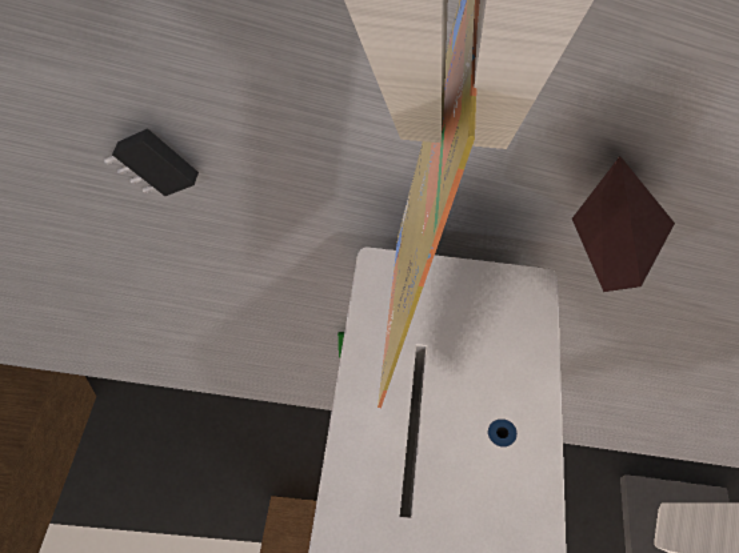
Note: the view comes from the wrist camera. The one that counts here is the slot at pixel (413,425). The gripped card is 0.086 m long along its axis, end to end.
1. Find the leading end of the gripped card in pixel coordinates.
(390, 315)
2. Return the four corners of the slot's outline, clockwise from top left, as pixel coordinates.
(416, 345), (426, 346), (411, 517), (399, 516)
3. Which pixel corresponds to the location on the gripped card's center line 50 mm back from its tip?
(428, 182)
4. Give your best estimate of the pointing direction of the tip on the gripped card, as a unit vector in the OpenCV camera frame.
[-0.28, 0.50, 0.82]
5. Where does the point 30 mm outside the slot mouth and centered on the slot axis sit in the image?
(420, 383)
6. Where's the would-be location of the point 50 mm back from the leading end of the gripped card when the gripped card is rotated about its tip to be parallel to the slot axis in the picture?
(396, 182)
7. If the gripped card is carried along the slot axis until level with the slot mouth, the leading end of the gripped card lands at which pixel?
(387, 381)
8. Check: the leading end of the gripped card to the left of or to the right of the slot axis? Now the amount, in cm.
Left, 0.96 cm
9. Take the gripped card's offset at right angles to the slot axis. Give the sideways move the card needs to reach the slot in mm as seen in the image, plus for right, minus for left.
+9.6 mm
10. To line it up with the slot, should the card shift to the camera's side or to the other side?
the camera's side
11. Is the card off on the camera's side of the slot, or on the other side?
the other side
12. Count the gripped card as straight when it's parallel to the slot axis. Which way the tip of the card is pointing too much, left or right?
It points too much to the left.
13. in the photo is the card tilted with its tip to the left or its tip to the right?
left
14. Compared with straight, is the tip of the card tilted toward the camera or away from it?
The tip is tilted 1.9° toward the camera.
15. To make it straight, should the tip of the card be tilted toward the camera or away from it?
The tip should be tilted 1.9° away from the camera.
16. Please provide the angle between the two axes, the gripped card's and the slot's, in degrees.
7.5°
